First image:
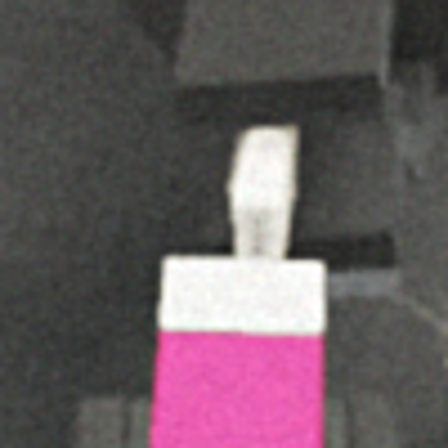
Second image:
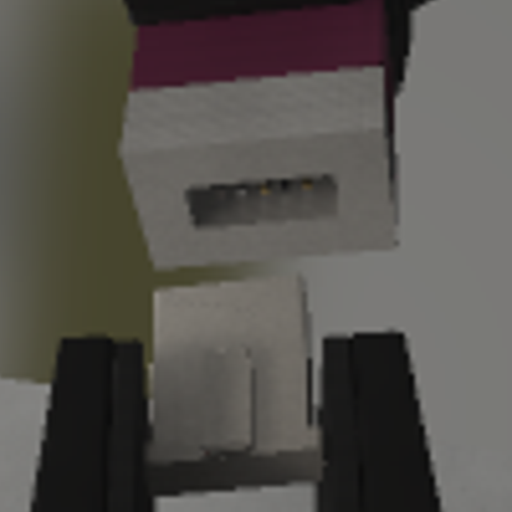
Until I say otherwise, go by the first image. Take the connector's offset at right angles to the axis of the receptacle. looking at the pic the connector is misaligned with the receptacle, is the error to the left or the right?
to the right
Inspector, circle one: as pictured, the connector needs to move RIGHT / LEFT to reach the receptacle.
Left
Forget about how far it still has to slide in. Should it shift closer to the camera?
No
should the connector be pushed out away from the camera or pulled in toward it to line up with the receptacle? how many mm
pushed out away from the camera, 2.6 mm
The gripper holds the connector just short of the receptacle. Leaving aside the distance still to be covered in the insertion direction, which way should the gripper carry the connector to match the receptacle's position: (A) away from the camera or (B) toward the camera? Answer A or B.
A
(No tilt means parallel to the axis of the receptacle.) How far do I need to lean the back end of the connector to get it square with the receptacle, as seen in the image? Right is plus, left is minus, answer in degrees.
-4°
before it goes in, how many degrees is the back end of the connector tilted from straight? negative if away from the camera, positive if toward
-3°
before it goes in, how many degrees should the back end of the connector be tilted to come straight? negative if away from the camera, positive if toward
+3°
